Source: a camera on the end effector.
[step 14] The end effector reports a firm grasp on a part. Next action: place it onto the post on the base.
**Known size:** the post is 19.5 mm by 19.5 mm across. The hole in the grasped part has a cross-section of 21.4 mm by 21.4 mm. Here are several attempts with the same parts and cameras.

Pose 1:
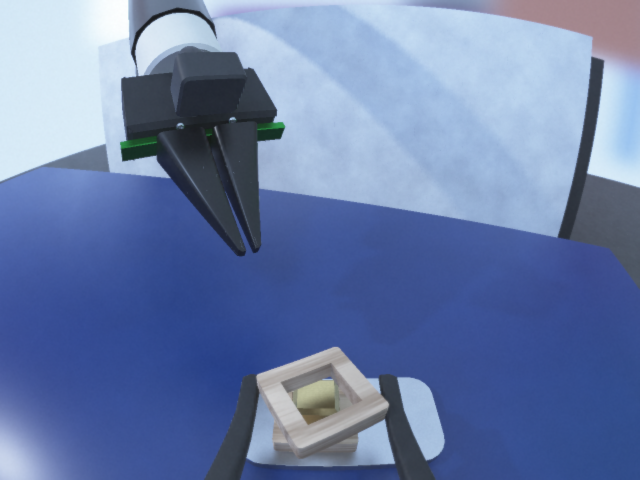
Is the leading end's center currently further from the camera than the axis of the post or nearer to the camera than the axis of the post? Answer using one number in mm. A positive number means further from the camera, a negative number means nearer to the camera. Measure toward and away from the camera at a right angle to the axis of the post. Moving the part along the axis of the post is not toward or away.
-14
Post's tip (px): (316, 394)
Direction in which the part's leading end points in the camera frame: [-0.02, 0.89, 0.45]
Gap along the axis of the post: 11 mm

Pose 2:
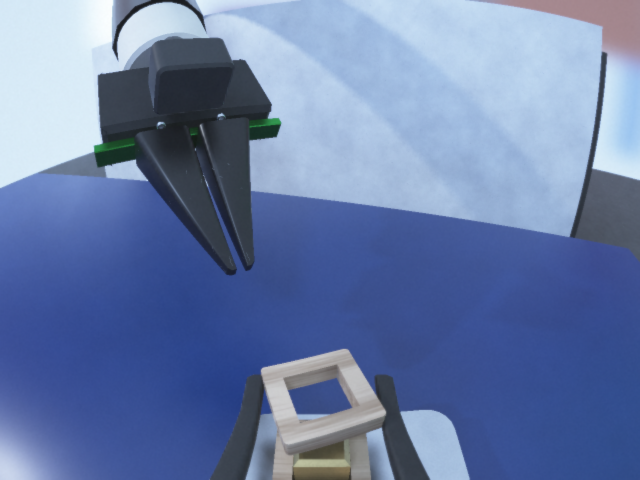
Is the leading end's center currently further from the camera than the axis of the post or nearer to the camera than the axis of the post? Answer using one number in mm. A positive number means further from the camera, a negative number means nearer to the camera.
13
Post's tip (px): (321, 441)
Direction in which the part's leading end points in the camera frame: [0.00, 0.89, 0.45]
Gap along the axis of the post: 5 mm

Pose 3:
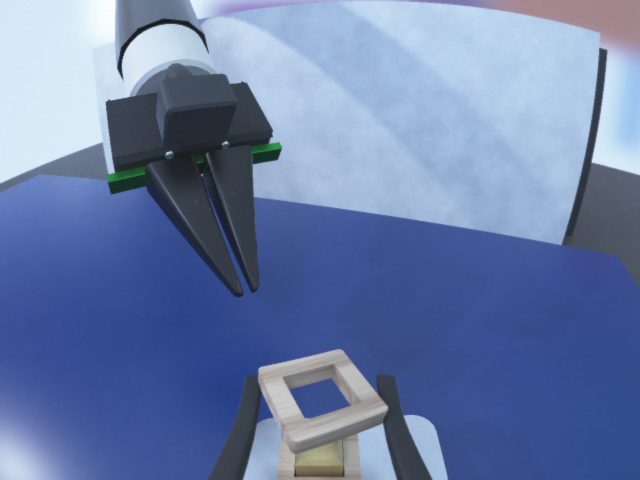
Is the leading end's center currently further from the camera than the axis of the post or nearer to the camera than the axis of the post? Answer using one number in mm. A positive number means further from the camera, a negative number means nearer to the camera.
3
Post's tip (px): (319, 443)
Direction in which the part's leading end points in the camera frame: [-0.10, 0.92, 0.39]
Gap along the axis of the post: 26 mm

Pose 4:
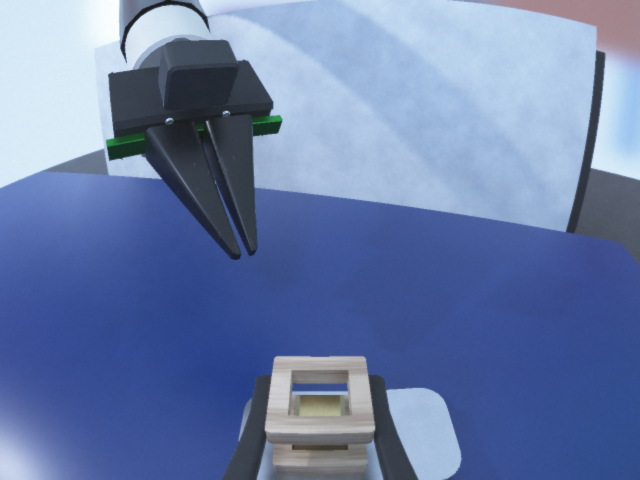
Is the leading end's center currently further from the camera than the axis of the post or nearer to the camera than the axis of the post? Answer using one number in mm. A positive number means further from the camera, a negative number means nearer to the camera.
0
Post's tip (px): (319, 411)
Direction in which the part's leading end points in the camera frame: [0.00, 0.89, 0.45]
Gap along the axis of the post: 4 mm

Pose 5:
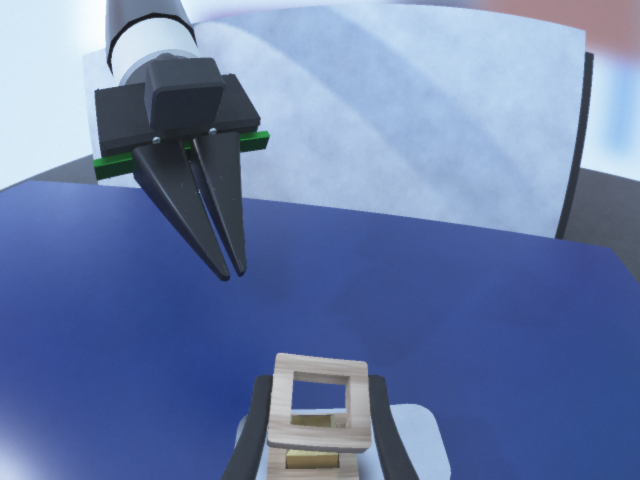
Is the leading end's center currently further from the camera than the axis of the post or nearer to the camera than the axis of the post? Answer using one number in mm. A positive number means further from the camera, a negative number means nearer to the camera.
5
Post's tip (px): (311, 431)
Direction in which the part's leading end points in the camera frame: [-0.17, 0.74, 0.65]
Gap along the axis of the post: 10 mm
